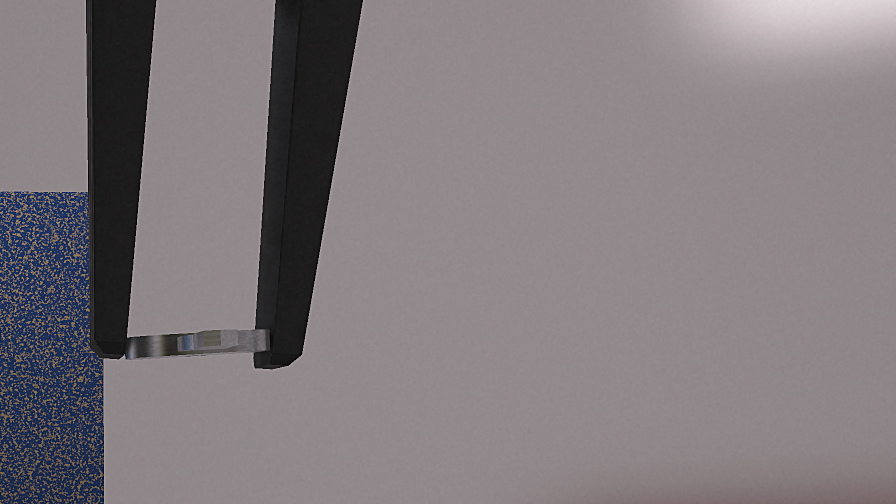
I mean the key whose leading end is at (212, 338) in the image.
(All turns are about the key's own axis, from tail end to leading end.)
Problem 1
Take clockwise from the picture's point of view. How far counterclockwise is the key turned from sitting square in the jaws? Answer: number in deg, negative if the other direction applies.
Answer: 7
